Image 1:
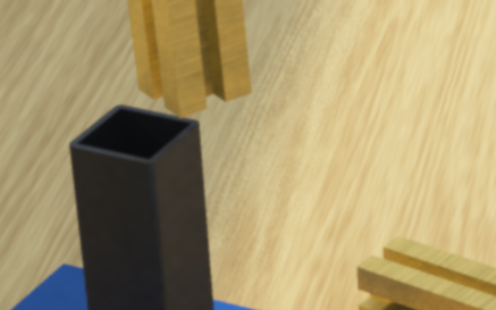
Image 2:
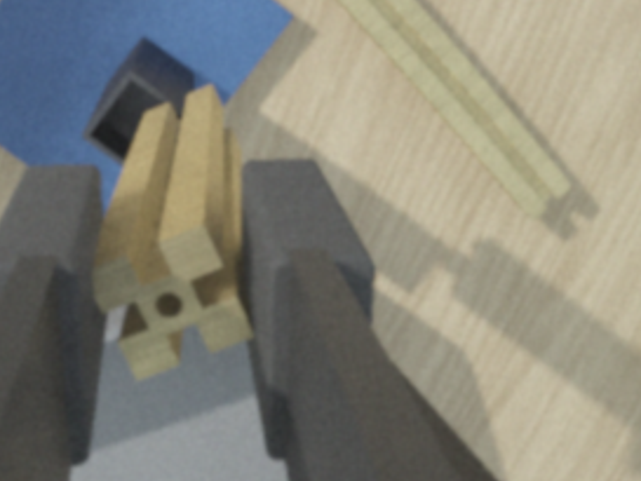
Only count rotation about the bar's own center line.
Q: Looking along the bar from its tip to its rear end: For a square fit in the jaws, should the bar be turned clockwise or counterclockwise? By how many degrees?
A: Counterclockwise, 22.5°
